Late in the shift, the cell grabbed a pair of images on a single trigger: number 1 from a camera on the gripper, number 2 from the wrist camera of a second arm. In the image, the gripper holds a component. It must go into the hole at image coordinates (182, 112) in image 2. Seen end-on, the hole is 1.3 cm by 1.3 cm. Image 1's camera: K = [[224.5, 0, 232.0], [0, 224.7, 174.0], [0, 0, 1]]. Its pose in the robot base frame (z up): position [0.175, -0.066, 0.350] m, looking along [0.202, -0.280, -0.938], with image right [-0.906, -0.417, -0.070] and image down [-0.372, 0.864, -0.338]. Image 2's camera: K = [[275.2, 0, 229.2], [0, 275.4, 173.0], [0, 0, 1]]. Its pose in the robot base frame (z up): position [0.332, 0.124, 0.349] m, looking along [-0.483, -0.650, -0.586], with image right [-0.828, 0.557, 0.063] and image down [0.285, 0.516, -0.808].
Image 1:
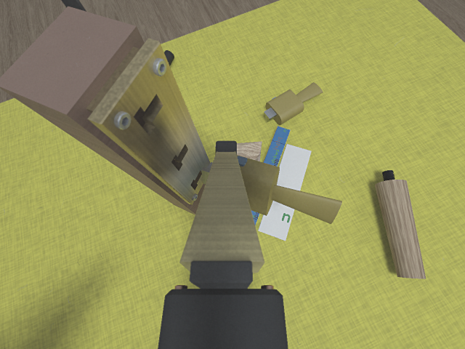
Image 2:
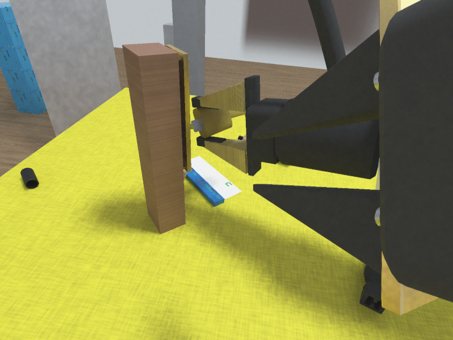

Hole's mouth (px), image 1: (181, 156)
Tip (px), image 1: (206, 170)
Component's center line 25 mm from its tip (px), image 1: (244, 183)
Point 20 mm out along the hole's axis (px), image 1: (214, 170)
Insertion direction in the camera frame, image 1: [-0.91, -0.37, 0.20]
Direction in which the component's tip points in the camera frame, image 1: [-0.91, -0.29, 0.30]
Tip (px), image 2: (191, 126)
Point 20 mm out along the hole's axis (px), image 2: (201, 109)
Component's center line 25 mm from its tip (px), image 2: (212, 118)
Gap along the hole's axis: 10.5 mm
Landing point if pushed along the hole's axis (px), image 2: (181, 129)
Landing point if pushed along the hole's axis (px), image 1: (191, 164)
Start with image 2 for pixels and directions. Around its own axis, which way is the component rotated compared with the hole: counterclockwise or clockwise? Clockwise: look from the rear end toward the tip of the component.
Clockwise
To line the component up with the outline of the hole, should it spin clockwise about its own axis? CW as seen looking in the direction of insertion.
No
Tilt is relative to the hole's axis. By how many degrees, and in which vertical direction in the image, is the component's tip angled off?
7° down
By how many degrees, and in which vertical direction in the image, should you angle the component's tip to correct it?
7° up
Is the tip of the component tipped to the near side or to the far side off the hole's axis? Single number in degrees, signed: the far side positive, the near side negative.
1
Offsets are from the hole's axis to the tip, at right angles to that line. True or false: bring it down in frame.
False
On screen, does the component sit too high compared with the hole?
No
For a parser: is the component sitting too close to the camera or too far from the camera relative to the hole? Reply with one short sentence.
It is too far from the camera.
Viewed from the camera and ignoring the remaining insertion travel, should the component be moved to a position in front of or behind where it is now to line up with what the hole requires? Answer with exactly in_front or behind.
in_front
